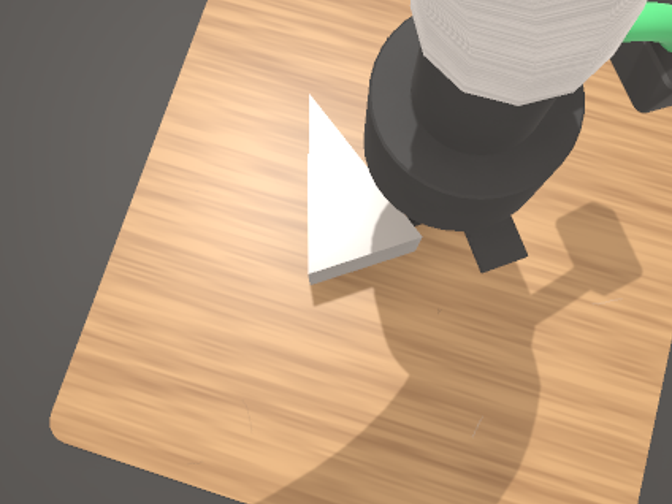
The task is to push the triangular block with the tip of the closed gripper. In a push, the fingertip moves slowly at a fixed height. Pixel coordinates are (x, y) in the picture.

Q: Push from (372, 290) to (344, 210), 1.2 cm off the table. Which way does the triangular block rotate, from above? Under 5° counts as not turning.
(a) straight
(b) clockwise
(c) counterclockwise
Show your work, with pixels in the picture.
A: In the picture, it goes mostly up.
The center of mass is at (345, 208).
The push's line passes through the center of mass.
Pushing up, through the center of mass, slides it with almost no turn.
Answer: a
